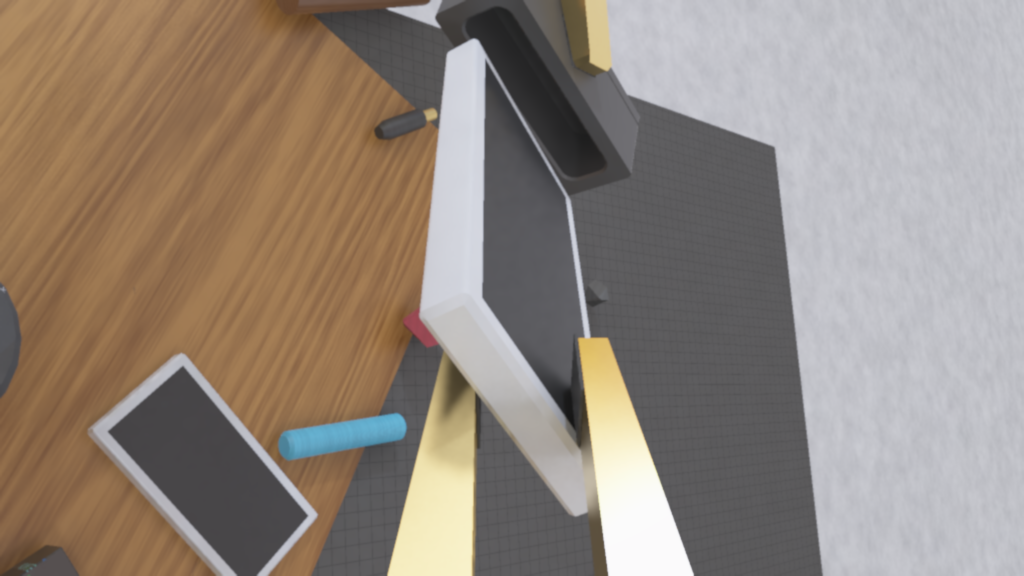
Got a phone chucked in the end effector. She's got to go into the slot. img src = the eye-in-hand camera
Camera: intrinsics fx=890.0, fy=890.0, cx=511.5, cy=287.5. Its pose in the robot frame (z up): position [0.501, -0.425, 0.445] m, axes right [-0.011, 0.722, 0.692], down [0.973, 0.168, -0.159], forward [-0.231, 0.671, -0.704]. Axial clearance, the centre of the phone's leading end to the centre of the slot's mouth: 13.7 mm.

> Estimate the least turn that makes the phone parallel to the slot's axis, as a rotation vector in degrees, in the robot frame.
[7, 17, 3]

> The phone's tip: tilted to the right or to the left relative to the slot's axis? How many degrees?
Left, 8°

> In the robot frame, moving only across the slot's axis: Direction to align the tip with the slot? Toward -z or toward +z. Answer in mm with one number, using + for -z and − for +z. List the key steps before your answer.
Move to the right ≈ 5.2 mm, along [0.24, 0.76, 0.60]
Move further from the camera ≈ -1.7 mm, along [0.41, 0.48, -0.78]
z: 5.2 × 0.6 + -1.7 × -0.78 = 4.4 mm
Answer: -4.4

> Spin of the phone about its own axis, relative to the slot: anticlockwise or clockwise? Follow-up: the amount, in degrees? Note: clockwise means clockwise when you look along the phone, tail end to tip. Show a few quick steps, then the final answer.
Across its tip, its midline runs from (501, 135) to (522, 125)
Matched to the slot, that would run from (501, 136) to (522, 124)
So it's rolled about 2° clockwise
Answer: Clockwise, 2°

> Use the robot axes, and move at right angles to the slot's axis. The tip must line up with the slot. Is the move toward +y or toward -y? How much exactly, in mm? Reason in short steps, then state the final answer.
Move to the right ≈ 5.2 mm, along [0.24, 0.76, 0.60]
Move further from the camera ≈ -1.7 mm, along [0.41, 0.48, -0.78]
y: 5.2 × 0.76 + -1.7 × 0.48 = 3.1 mm
Answer: +y, 3.1 mm

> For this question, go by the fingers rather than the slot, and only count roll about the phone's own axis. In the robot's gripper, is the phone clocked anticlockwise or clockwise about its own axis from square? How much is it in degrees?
Anticlockwise, 29°

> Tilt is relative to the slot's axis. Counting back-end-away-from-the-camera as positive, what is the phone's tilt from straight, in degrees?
-17 degrees

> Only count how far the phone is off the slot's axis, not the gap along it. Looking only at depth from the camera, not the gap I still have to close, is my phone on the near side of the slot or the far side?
It's on the far side.
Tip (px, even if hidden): (511, 130)
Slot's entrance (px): (538, 100)
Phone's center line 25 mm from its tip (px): (513, 172)
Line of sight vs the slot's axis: 39°
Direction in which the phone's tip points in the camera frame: [-0.02, -0.58, 0.81]
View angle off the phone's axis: 26°
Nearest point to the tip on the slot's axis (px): (530, 131)
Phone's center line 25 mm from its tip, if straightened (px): (494, 190)
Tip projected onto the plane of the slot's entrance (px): (520, 100)
